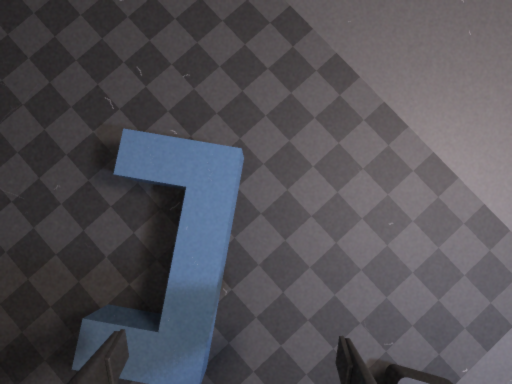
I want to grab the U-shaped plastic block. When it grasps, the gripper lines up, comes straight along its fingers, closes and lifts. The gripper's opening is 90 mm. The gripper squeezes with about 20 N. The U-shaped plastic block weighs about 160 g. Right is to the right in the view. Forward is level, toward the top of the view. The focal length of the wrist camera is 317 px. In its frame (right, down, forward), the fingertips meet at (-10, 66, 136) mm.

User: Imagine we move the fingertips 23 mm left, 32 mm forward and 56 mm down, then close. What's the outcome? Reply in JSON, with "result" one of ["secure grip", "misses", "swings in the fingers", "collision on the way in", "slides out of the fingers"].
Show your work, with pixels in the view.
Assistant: Open fingertips: (130, 253) and (275, 257)
Their height above the table: 11 mm
Way in: clear.
The fingers overlap it by 24 mm from their tips.
Width at the pads: 29 mm
Once gripped, the pads press on it about 5° from head-on.
Weight: about 160 g
Center of mass: (179, 255)
The pads can hold that.
Answer: {"result": "secure grip"}
